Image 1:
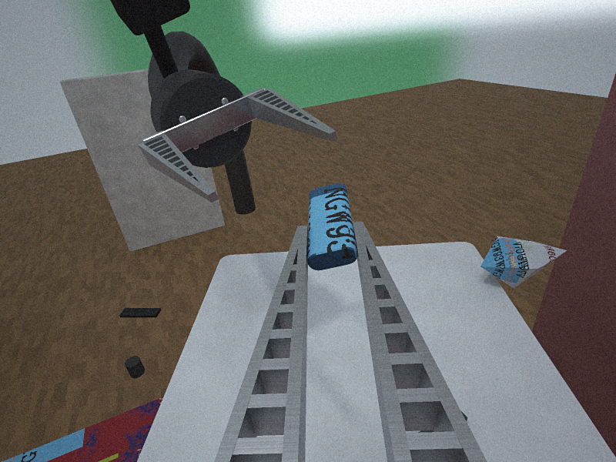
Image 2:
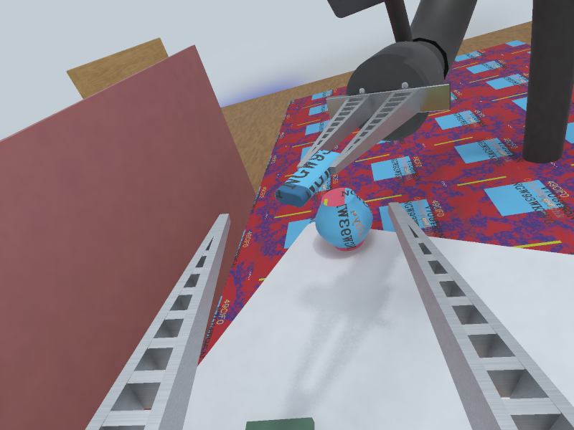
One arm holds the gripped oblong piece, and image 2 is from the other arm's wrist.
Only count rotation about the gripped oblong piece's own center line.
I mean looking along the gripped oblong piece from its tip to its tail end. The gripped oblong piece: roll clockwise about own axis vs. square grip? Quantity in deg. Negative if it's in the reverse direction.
11.3

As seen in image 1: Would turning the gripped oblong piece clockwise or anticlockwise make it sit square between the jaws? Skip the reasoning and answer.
Clockwise
